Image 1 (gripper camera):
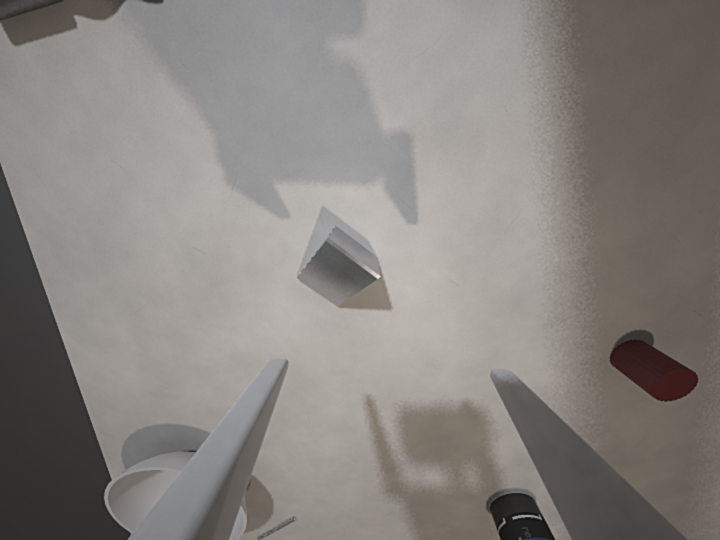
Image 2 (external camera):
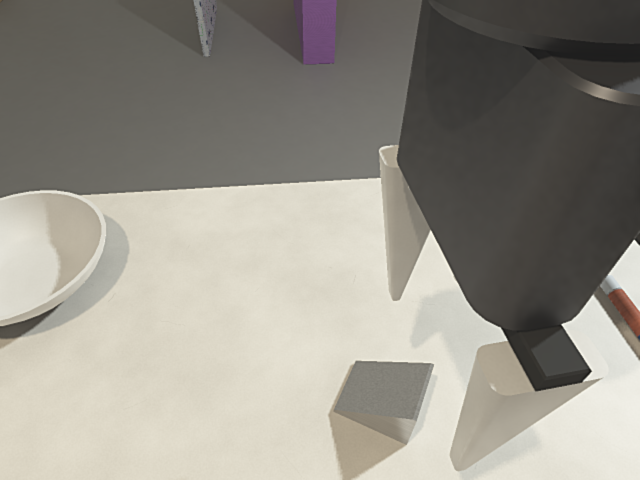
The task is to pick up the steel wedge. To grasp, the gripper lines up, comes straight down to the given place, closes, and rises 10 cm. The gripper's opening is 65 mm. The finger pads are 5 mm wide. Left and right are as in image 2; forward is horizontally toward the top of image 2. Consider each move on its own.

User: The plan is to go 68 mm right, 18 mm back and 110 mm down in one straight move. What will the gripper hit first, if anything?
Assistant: The table

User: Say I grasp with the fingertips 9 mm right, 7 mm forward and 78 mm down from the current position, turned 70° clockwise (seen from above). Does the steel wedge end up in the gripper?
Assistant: No.
